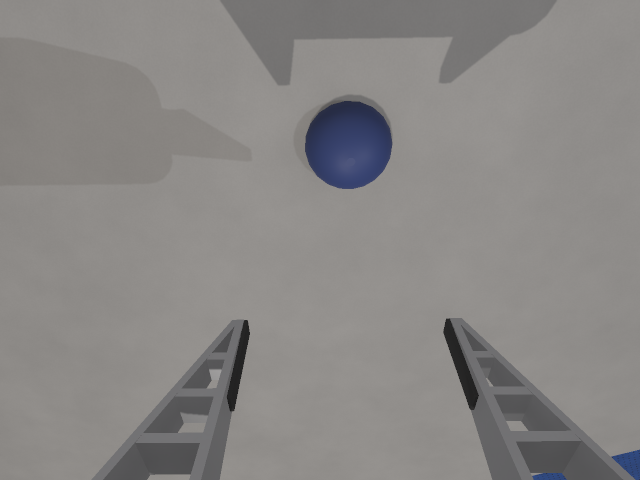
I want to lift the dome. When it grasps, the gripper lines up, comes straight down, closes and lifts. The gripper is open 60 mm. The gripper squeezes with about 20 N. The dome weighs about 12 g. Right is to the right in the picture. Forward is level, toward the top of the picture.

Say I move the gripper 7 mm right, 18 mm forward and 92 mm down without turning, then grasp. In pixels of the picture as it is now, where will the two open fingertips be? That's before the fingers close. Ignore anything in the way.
[289, 159] and [416, 158]

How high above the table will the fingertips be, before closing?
7 mm

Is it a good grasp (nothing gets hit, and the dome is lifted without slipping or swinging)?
Yes

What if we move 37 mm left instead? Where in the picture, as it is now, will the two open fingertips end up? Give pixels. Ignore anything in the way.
[129, 326] and [323, 324]

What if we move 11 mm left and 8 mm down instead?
[219, 308] and [404, 306]

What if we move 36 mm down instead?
[263, 258] and [419, 256]

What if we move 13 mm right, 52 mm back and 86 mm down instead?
[305, 281] and [412, 280]

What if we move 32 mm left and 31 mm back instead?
[168, 390] and [338, 389]

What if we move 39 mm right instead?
[377, 326] and [573, 325]
